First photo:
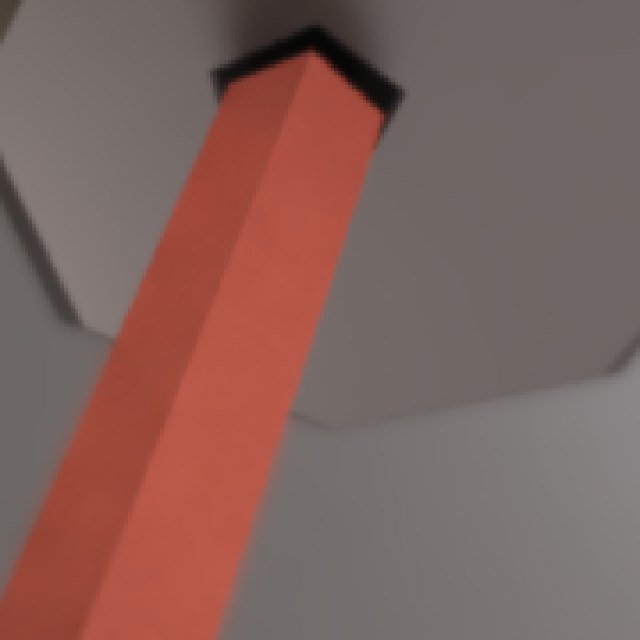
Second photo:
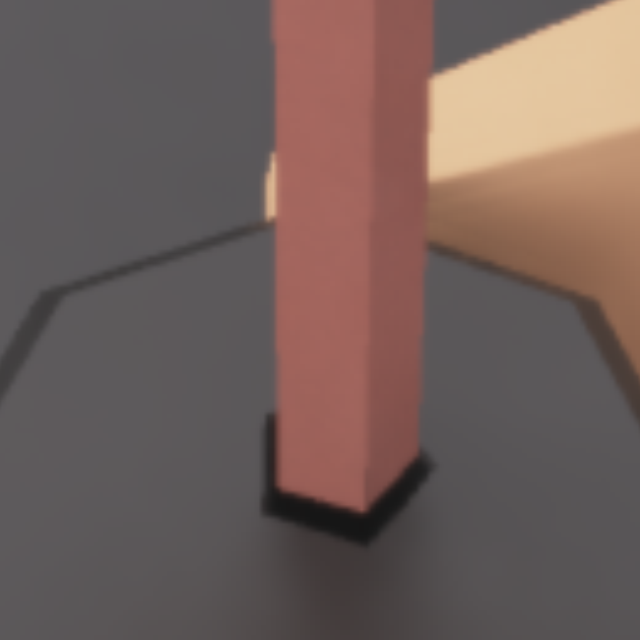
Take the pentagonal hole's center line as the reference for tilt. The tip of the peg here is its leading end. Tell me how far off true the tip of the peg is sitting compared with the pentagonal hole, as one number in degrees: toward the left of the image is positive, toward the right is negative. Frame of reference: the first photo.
-10°

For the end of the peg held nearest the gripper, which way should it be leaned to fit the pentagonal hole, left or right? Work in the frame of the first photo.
right
